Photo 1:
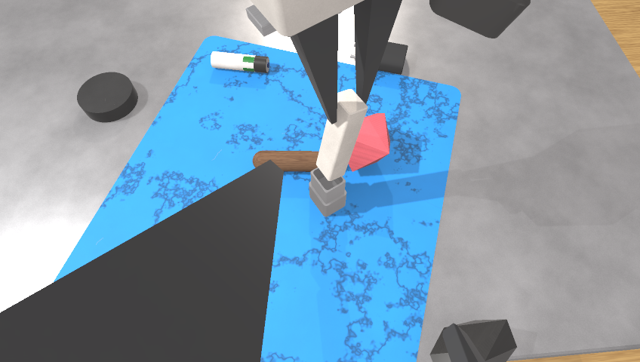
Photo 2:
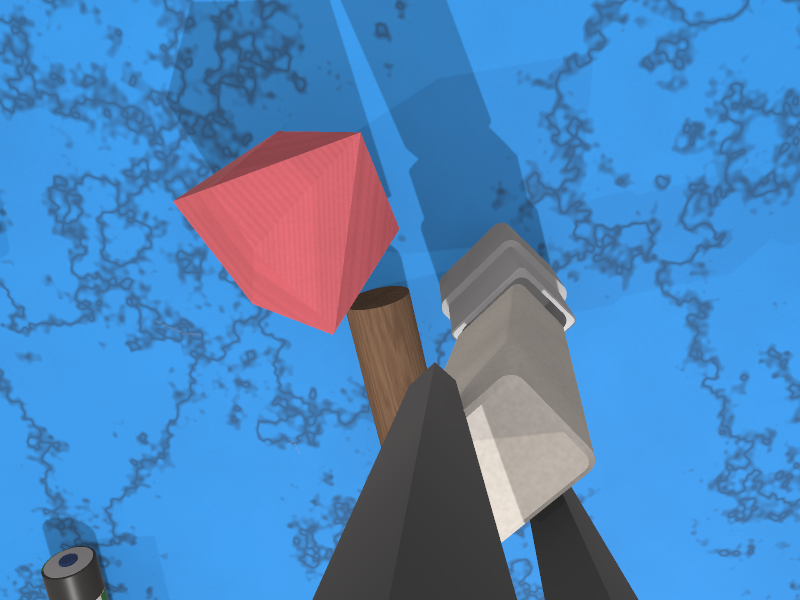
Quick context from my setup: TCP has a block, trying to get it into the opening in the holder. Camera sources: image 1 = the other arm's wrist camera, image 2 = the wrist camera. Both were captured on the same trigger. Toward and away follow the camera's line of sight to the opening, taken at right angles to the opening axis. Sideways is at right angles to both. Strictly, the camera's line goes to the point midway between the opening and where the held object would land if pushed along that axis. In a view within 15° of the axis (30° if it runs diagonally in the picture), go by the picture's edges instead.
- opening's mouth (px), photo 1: [328, 176]
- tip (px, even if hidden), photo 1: [330, 169]
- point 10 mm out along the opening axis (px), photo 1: [328, 170]
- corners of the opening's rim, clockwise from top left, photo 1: [312, 171], [329, 162], [344, 180], [326, 191]
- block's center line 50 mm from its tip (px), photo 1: [342, 129]
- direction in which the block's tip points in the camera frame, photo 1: [-0.16, 0.57, 0.80]
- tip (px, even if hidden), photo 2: [509, 335]
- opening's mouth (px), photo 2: [513, 327]
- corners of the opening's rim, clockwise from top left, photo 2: [456, 334], [521, 272], [571, 320], [506, 379]
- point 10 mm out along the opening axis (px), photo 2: [519, 341]
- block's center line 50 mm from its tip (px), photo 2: [503, 399]
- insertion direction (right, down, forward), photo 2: [0.03, -0.31, 0.95]
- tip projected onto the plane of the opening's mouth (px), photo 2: [505, 323]
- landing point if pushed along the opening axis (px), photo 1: [329, 174]
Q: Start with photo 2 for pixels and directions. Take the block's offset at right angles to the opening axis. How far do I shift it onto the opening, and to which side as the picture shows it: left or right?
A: 1.5 mm to the right
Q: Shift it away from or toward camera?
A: Away
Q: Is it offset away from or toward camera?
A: Toward
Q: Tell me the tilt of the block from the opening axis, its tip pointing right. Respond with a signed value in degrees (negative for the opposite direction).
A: 5
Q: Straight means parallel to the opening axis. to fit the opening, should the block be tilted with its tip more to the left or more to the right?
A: left
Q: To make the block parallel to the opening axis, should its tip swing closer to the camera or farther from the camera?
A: closer
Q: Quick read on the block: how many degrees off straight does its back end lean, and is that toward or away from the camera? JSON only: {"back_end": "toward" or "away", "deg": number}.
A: {"back_end": "toward", "deg": 10}
